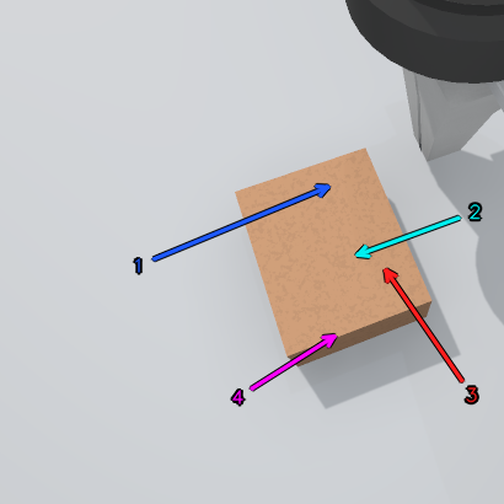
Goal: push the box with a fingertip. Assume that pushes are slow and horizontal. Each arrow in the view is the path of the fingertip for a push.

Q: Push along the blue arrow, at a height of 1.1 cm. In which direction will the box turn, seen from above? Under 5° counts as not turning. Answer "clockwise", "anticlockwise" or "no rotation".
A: clockwise
